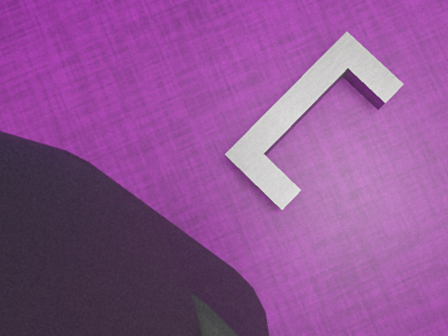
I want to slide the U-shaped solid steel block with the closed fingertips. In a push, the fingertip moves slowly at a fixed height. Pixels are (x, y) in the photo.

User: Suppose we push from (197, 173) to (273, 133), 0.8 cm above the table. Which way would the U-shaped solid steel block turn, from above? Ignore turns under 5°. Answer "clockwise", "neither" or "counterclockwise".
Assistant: neither
